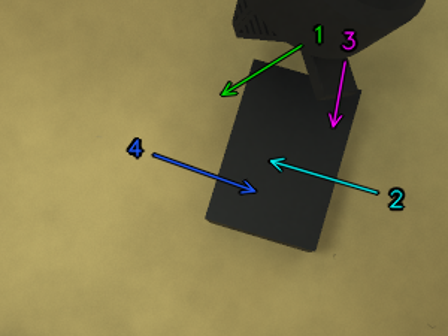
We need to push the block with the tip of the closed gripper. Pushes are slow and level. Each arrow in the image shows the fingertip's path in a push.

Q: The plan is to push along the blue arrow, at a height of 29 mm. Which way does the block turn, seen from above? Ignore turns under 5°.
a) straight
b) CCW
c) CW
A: b
